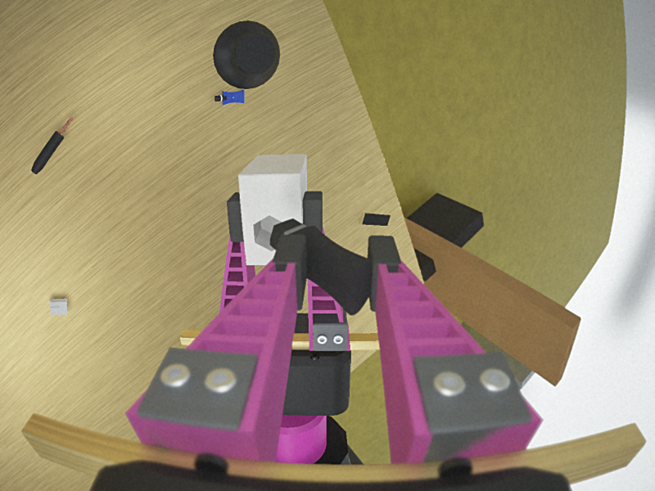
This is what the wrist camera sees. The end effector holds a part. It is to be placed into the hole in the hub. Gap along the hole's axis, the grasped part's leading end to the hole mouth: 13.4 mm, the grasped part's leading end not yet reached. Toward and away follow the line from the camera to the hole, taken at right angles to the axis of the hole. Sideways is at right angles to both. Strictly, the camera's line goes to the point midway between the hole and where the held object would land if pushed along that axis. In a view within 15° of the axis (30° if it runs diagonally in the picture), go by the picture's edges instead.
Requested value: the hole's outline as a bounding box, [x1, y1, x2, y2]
[253, 216, 287, 250]

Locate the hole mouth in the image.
(270,233)

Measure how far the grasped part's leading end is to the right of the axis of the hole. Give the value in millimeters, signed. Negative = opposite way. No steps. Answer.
4.8

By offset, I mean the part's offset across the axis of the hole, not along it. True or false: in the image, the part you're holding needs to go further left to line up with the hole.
True

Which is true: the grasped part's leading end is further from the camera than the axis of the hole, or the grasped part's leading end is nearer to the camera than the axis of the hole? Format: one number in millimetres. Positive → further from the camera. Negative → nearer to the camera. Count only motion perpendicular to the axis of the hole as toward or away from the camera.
-7.6

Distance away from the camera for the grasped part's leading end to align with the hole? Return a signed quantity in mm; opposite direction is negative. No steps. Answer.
7.6

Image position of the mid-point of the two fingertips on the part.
(336,257)

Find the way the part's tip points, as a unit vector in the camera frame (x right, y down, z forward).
[-0.56, -0.35, 0.75]

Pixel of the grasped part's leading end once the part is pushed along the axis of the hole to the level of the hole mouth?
(286,221)

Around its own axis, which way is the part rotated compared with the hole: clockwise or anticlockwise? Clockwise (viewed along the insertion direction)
clockwise

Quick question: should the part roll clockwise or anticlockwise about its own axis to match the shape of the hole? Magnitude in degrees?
anticlockwise, 21 deg

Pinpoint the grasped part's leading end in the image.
(282,234)

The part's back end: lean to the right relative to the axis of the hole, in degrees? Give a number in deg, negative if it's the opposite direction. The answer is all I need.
32

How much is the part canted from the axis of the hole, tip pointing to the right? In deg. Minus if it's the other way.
-32

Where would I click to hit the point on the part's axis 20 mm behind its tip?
(309,252)

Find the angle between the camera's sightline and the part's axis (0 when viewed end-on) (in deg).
35 deg

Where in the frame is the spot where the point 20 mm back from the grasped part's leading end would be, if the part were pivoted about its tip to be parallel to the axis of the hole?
(276,256)

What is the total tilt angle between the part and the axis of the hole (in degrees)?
34 deg
